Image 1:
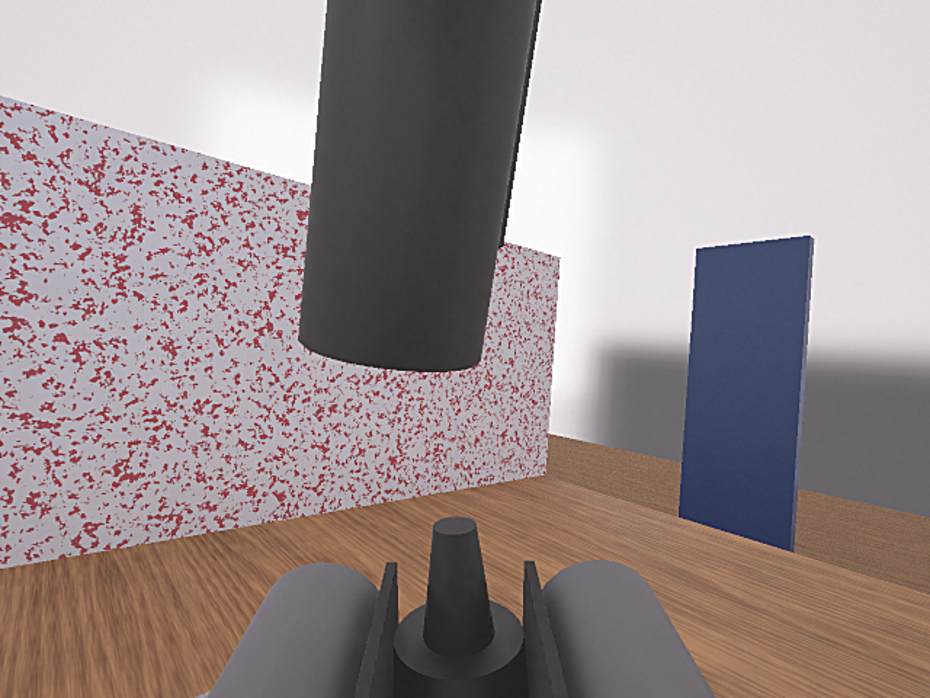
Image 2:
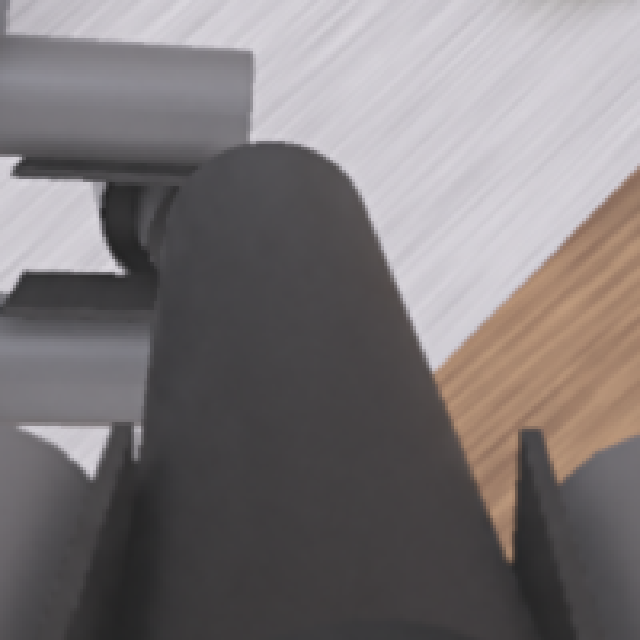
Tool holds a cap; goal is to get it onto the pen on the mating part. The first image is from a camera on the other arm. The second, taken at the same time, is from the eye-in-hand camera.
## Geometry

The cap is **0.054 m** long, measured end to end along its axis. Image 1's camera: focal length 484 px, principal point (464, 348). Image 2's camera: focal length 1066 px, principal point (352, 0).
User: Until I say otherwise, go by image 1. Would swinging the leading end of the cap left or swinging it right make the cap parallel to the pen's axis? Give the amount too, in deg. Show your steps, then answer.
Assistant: Leading end at (392, 349)
20 mm back along its center line: (418, 130)
If it were straight, that would be at (382, 136)
The difference has a component of 36.8 px right
At about 11.02 px/mm, that's 36.8 / 11.02 = 3.3 mm
Its rear end leans asin(3.3 / 20) = 9° that way, so its leading end points left
Answer: 9° right
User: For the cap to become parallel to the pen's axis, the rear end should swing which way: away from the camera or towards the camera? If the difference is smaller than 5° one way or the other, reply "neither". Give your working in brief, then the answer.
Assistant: If it were straight, the cap would be seen about 87° from end-on
It's seen about 79° from end-on
Its rear end leans 87 - 79 = 8° towards the camera, so its leading end points away from the camera
Answer: away
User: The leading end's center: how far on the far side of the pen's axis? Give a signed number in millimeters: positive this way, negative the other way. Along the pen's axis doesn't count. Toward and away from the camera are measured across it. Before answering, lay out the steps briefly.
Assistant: Image 1: leading end at (392, 349), pen at (454, 525)
Image 2: leading end at (268, 238), pen at (221, 258)
Let g be the gap along the axis, d the offset away from image 1's camera, and s the offset to the right in image 1
s ≈ -5.3 mm
In image 1 it looks 16.1 mm out along the axis: 0.92 g + 0.39 d + 0.02 s = 16.1
In image 2 it looks 4.0 mm across the axis (right is positive): 0.85 d - 0.53 s = 4.0
Solving: g = 17.0 mm, d = 1.4 mm
Answer: 1.4
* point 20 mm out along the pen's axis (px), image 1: (446, 316)
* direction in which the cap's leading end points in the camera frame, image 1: [-0.14, 0.97, 0.17]
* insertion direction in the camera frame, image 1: [0.04, 1.00, 0.05]
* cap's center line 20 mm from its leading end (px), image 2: (283, 354)
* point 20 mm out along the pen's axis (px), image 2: (258, 313)
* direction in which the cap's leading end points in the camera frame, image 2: [-0.13, -0.16, 0.98]
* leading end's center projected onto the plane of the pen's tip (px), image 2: (235, 203)
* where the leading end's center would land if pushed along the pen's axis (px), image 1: (399, 523)
